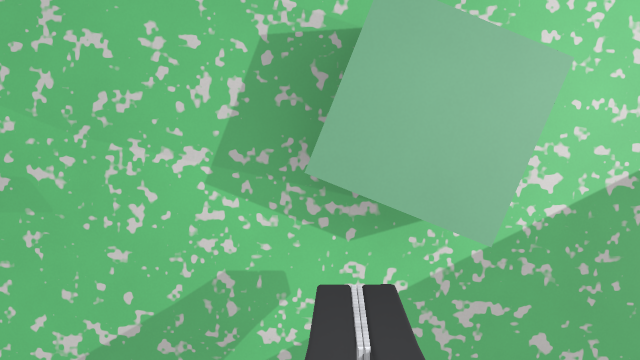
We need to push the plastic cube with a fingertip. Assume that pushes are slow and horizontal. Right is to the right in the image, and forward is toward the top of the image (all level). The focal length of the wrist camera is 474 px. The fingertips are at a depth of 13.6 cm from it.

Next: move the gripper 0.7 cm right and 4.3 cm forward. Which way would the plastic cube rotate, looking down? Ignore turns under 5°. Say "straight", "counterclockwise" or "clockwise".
clockwise

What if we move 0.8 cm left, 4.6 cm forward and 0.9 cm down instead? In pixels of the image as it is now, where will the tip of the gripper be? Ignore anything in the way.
[327, 138]

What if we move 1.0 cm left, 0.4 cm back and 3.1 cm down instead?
[321, 280]

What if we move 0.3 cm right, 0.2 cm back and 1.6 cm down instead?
[360, 288]

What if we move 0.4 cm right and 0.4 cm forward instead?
[369, 287]
